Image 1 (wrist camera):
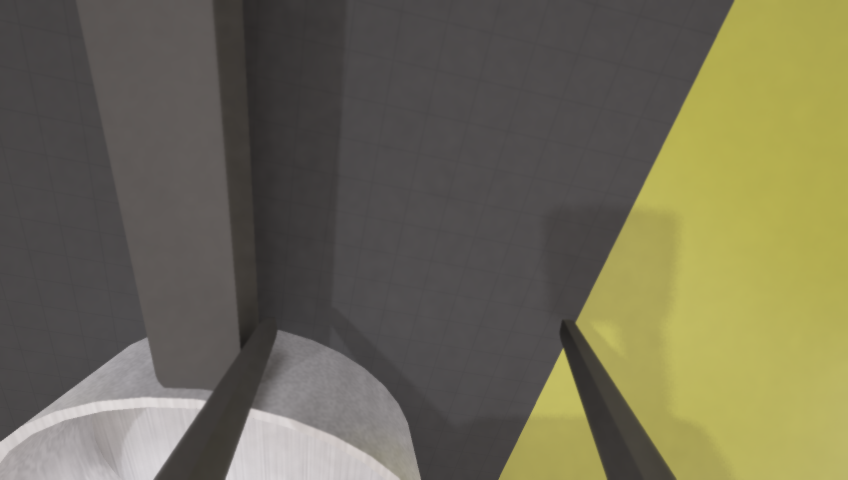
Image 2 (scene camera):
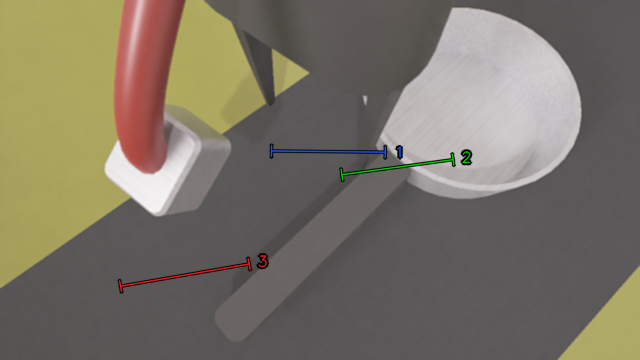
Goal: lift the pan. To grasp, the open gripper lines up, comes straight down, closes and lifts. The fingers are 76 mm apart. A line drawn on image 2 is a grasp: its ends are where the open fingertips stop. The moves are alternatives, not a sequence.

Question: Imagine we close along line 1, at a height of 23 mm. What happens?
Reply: A finger hits the pan on the way in.

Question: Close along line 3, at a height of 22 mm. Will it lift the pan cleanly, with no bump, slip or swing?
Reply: No.
